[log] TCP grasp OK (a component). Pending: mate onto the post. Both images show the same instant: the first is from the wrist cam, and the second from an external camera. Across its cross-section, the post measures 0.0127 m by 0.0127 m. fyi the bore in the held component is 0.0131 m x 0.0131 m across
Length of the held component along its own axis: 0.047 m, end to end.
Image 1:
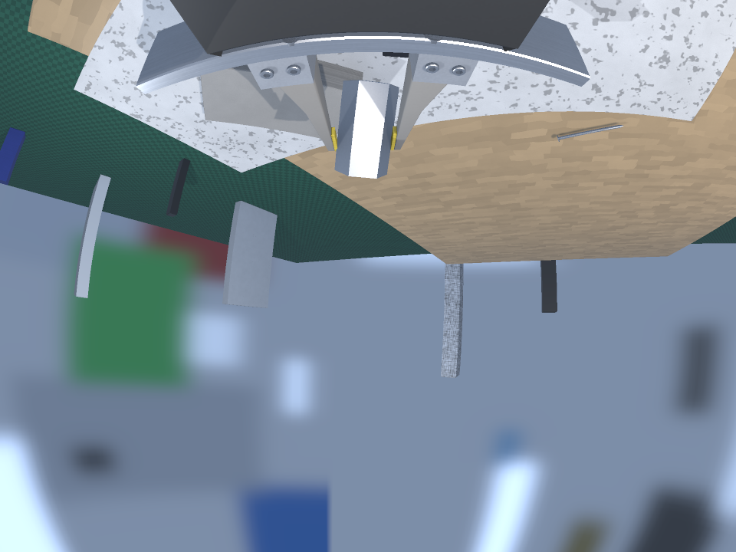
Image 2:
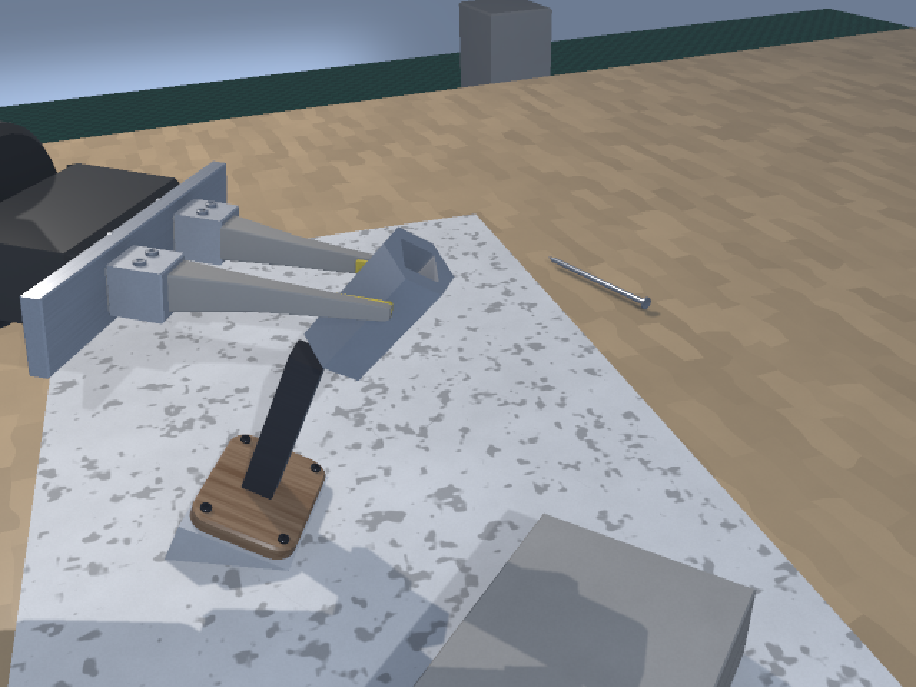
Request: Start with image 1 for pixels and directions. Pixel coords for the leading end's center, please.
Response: (371, 83)
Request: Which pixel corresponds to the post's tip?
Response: (396, 51)
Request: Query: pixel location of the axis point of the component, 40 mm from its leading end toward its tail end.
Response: (362, 159)
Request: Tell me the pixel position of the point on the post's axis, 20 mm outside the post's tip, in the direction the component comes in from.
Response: (395, 87)
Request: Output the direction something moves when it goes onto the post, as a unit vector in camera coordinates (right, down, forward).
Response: [0.05, -0.96, -0.27]
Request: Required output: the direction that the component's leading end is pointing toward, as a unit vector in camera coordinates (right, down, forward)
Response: [0.12, -0.84, -0.53]
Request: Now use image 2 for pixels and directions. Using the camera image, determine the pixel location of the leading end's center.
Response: (338, 348)
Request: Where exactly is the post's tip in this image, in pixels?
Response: (310, 354)
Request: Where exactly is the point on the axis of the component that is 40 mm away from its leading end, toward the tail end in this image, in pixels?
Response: (407, 273)
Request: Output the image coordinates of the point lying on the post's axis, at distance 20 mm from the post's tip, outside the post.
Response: (326, 310)
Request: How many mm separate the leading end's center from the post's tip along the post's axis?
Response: 14.8 mm
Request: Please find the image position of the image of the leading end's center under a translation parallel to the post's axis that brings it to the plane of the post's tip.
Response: (325, 381)
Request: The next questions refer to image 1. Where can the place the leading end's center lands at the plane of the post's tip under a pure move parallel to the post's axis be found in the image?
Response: (373, 57)
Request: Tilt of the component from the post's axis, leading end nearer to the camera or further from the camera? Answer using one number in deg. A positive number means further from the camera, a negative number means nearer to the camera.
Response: -17
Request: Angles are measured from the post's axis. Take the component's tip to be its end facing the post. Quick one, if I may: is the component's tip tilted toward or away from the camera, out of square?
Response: Toward
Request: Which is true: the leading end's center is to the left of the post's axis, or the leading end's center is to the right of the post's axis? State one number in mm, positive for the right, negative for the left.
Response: -11.0
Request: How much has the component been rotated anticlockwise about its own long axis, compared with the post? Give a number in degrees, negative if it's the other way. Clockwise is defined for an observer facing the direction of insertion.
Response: 23
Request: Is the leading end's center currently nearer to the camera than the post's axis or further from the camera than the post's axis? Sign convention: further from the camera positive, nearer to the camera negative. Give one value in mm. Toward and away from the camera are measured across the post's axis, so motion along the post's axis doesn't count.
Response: 8.8
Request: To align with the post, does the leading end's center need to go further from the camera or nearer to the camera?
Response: nearer
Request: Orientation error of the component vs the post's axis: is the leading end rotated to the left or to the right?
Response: right
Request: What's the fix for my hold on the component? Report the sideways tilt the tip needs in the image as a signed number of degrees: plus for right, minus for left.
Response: -4°
